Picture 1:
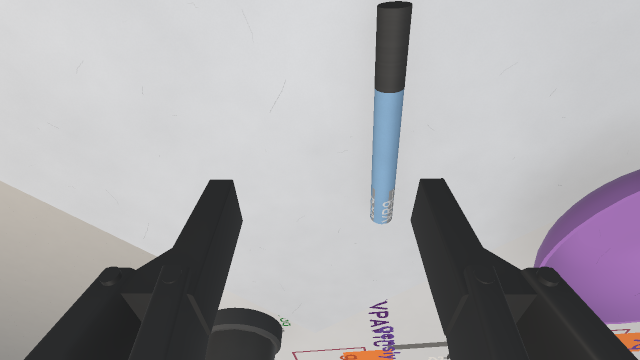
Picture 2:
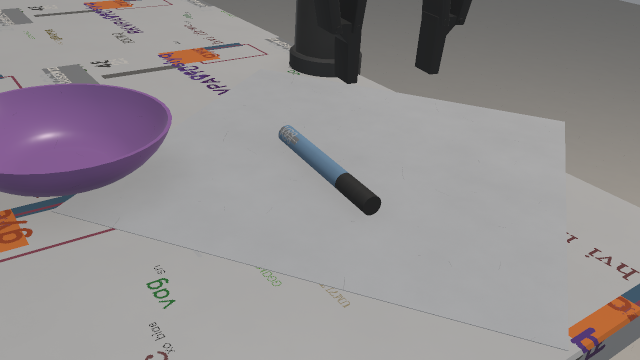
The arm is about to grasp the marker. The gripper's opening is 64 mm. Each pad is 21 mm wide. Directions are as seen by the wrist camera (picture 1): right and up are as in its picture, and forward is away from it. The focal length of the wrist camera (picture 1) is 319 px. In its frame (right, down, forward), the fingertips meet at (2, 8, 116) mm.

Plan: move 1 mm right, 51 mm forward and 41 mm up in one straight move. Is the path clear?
Yes.
